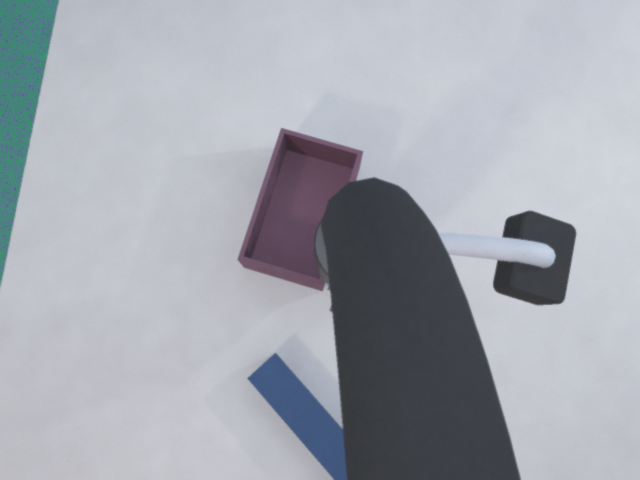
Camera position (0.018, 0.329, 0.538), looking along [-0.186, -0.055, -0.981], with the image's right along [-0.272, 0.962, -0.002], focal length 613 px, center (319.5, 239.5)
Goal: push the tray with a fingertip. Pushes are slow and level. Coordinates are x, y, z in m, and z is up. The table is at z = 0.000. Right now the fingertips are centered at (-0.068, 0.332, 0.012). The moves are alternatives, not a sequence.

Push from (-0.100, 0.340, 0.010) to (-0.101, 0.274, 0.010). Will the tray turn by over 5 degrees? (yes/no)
no

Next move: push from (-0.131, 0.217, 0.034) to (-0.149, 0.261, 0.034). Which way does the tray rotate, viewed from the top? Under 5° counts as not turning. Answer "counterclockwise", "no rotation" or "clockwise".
clockwise

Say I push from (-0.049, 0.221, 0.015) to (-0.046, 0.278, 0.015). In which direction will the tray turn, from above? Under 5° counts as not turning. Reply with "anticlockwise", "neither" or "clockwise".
anticlockwise

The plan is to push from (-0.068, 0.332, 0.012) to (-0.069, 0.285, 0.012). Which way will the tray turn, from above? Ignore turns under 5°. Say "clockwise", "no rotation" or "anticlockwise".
clockwise

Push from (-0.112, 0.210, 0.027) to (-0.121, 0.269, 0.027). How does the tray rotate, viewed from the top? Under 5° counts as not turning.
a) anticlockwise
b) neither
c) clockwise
c

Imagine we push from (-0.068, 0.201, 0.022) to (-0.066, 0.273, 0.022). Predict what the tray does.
It slides, and turns counterclockwise by about 20° (seen from above).

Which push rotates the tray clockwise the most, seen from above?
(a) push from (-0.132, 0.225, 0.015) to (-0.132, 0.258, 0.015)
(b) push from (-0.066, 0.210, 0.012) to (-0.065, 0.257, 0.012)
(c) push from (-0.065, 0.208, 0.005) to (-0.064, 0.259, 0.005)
(a)
